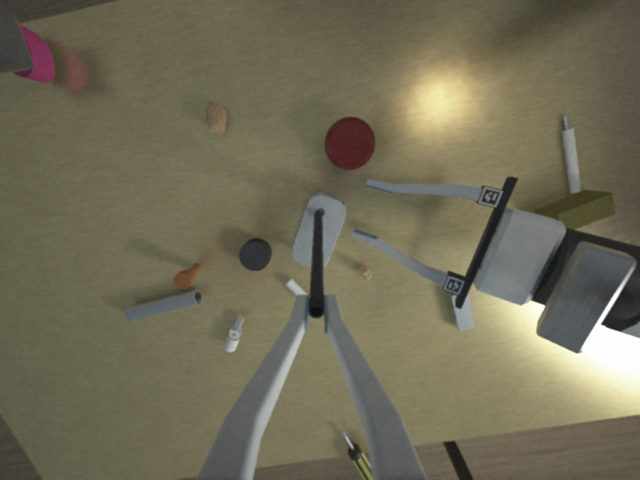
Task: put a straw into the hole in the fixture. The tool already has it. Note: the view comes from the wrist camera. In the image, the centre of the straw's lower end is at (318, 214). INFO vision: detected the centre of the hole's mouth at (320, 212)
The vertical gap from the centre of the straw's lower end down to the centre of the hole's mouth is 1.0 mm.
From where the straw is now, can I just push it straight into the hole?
No. Swing the straw's back end 10.5° up in the image, pivoting on its tip. Move the straw 2.1 mm right and 2.1 mm up in the image. Then slide it straight in.
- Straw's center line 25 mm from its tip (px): (318, 223)
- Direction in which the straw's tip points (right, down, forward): [0.00, -0.45, 0.89]
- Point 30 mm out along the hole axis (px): (320, 218)
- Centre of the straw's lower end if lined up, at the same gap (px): (320, 212)
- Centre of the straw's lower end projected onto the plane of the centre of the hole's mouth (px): (318, 214)
